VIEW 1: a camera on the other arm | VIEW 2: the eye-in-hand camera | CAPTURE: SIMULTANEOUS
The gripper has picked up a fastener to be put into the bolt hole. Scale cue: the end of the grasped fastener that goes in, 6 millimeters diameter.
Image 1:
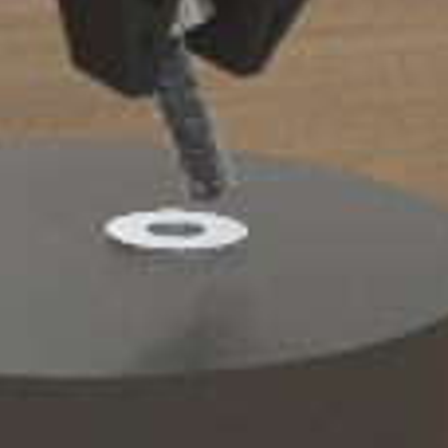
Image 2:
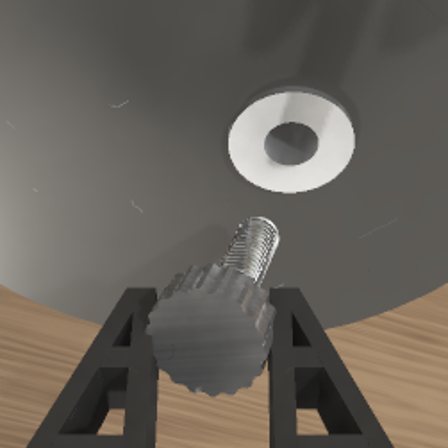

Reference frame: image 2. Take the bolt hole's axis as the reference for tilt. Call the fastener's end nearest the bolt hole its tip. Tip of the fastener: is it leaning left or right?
Right.

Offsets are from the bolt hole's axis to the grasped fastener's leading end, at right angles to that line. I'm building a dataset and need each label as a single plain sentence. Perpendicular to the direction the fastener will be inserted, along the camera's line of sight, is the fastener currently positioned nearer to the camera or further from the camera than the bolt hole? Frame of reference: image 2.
It is positioned further from the camera.

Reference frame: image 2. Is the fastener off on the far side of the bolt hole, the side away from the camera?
Yes

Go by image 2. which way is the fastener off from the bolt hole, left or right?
left

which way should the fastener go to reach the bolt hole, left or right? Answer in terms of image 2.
right

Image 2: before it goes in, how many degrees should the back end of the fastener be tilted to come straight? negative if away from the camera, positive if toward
-15°

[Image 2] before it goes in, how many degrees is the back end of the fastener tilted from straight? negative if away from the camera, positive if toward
+15°
